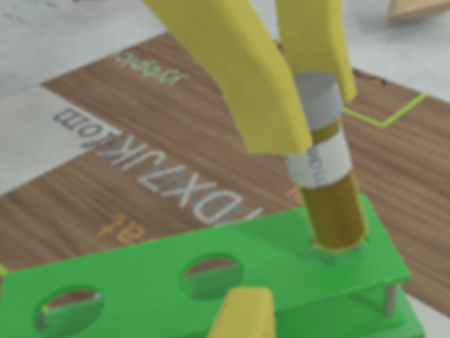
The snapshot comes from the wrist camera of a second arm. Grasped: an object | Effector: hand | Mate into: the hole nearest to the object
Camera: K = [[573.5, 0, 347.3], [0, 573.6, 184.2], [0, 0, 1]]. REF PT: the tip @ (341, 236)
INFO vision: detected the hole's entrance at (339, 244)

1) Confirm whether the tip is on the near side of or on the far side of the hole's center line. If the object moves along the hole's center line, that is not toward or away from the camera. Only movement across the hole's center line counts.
near side

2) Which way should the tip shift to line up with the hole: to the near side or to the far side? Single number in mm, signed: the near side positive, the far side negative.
-5.5

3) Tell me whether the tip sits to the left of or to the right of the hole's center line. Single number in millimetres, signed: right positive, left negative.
1.0

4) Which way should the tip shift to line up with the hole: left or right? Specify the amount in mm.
left, 1.0 mm

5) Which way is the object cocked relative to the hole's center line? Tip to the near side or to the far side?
near side

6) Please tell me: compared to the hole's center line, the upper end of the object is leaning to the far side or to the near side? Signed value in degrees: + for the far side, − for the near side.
6.6

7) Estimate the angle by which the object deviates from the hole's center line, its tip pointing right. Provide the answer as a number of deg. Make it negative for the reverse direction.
12.9

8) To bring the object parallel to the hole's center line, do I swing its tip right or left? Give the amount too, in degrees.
left, 12.9°
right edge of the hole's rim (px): (369, 243)
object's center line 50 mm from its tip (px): (307, 122)
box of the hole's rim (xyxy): [308, 223, 369, 266]
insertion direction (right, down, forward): [0.00, 0.78, 0.63]
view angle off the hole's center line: 45.3°
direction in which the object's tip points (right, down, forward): [0.23, 0.82, 0.52]
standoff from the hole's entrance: 9.7 mm
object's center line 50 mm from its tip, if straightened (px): (340, 126)
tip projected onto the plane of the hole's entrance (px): (341, 254)
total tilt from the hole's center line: 14.4°
